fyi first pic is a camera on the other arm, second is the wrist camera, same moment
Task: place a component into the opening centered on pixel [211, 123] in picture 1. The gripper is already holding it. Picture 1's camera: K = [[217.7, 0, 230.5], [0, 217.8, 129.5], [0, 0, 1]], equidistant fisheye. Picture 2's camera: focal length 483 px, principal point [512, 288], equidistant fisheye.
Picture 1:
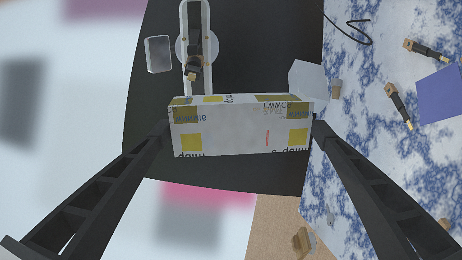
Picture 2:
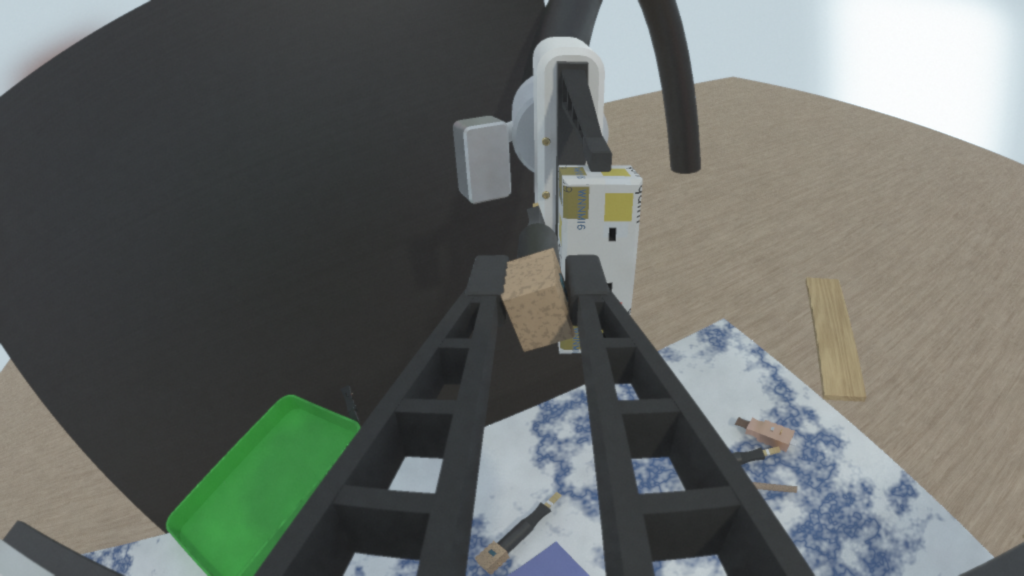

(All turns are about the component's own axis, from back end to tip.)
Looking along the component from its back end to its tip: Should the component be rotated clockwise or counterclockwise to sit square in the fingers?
Clockwise

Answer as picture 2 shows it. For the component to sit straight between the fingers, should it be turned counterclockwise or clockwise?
Clockwise

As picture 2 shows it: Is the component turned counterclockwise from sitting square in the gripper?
Yes

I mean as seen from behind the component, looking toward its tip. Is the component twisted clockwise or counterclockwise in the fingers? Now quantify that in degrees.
Counterclockwise, 18°
